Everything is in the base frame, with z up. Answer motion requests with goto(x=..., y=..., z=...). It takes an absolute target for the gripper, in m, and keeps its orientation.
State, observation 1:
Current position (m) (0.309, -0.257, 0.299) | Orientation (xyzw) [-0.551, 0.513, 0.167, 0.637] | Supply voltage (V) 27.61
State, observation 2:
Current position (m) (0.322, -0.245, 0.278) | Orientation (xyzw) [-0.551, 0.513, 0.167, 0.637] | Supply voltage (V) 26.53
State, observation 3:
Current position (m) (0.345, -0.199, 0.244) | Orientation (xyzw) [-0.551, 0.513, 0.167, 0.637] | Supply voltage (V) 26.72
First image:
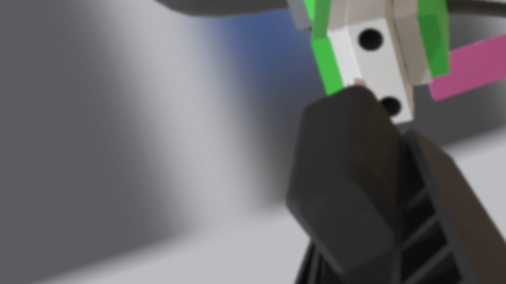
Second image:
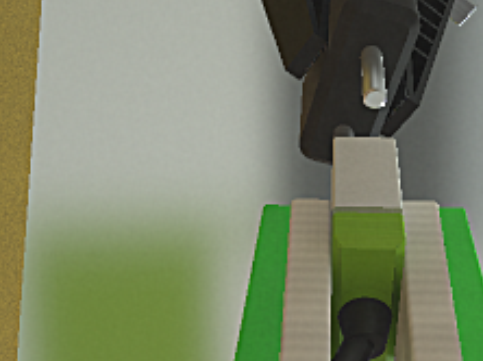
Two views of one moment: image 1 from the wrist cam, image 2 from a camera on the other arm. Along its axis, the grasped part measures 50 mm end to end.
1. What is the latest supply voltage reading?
26.72 V

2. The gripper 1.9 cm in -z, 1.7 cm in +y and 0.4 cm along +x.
goto(x=0.349, y=-0.182, z=0.225)

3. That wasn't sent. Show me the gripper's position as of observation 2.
(0.322, -0.245, 0.278)

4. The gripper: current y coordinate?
-0.199 m
